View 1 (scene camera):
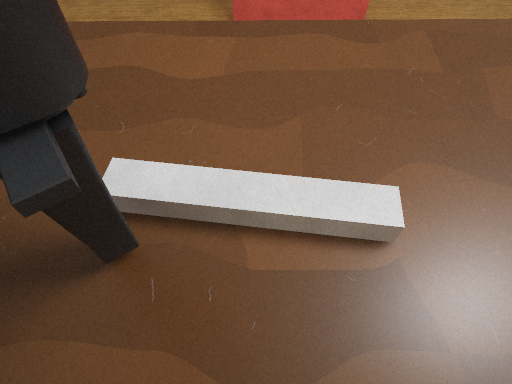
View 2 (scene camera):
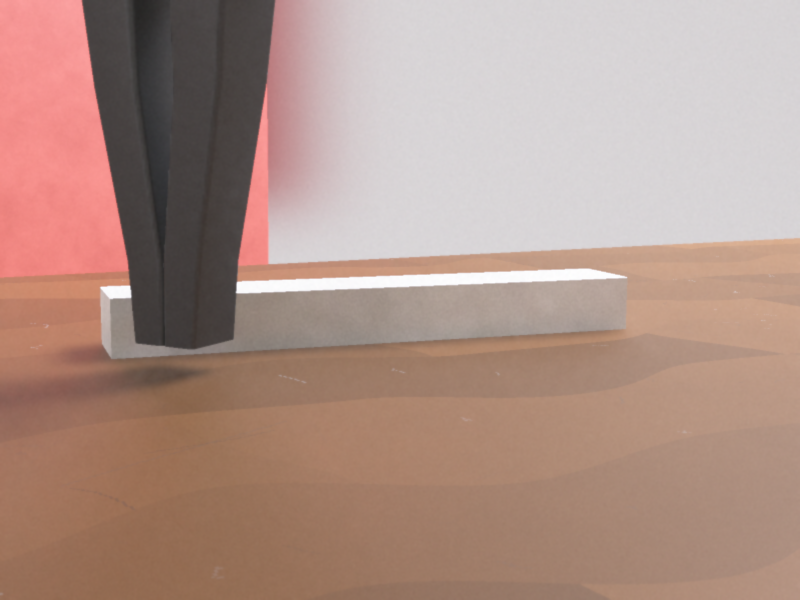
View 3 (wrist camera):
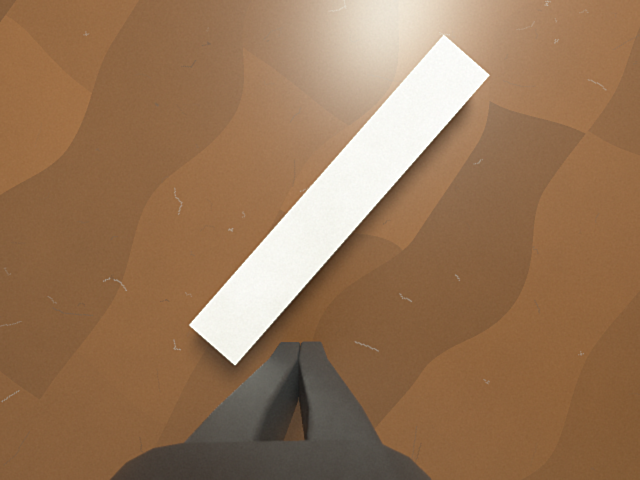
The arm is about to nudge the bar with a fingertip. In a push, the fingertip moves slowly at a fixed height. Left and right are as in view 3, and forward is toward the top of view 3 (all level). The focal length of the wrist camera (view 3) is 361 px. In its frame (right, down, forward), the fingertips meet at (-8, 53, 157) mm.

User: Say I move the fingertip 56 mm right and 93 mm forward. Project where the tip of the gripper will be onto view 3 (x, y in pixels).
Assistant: (429, 147)

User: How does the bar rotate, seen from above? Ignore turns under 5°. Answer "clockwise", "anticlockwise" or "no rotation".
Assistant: no rotation
